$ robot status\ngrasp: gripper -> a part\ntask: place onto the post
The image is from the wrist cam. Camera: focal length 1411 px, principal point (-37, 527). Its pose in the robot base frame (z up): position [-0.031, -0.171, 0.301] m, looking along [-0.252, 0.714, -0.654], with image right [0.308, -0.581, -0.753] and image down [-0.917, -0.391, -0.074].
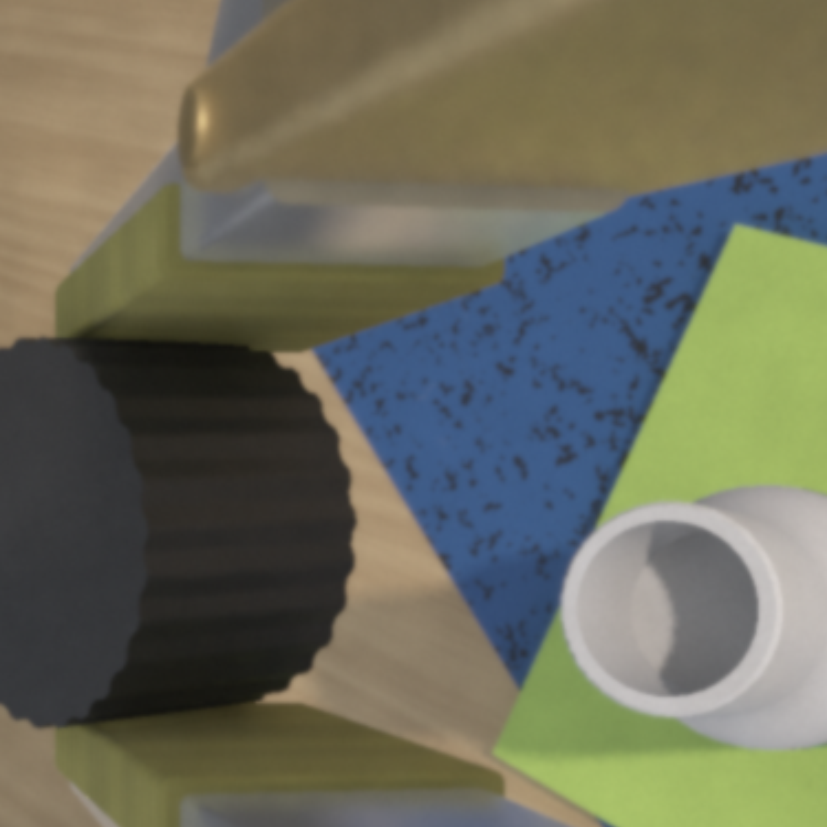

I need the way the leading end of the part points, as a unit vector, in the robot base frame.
[0.18, -0.13, -0.98]
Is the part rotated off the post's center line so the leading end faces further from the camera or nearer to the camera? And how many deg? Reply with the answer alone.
nearer, 10.6 degrees
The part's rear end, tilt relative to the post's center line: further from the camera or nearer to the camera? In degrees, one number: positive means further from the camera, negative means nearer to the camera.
10.6
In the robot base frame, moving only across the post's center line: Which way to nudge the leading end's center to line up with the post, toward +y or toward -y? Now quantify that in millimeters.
-y, 6.9 mm
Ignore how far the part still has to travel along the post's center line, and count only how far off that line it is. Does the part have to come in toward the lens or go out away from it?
in
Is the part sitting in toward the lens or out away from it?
out
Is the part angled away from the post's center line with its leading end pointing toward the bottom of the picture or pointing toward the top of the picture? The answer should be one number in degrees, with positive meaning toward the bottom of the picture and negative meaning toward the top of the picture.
-7.2
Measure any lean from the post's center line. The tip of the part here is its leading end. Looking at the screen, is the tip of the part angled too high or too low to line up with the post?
Too high
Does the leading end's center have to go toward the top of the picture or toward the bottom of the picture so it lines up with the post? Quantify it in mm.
down, 4.5 mm
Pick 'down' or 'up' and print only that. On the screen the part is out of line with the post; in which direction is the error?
up
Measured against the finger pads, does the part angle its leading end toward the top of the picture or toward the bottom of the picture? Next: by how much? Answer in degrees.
up, 2.3 degrees
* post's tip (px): (663, 608)
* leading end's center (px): (224, 523)
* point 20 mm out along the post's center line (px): (595, 602)
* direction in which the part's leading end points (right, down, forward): [0.87, -0.04, 0.50]
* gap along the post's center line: 86.9 mm
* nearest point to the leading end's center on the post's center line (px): (267, 574)
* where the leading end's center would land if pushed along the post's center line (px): (623, 571)
